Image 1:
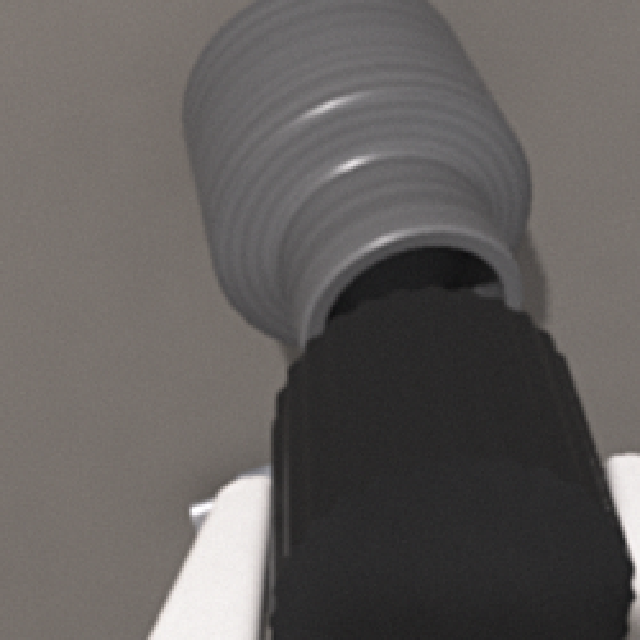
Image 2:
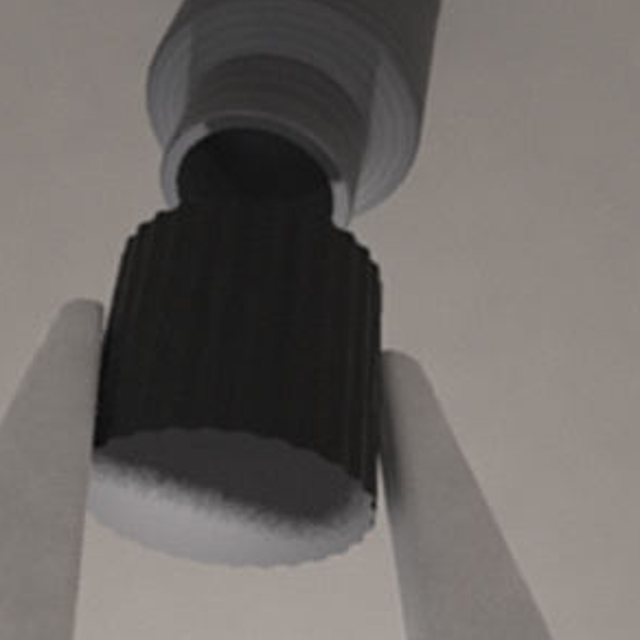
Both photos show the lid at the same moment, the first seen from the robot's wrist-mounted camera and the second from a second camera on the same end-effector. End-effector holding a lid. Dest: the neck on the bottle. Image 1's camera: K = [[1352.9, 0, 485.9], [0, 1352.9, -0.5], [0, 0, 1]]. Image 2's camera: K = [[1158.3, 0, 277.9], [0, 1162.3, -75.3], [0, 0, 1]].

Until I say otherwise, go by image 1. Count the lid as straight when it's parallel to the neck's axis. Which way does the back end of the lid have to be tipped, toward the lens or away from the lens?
Away from the lens

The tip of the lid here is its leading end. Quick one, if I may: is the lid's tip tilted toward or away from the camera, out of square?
Away

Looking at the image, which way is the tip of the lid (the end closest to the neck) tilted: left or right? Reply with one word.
right

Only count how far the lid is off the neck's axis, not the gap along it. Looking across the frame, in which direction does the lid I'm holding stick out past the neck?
To the left.
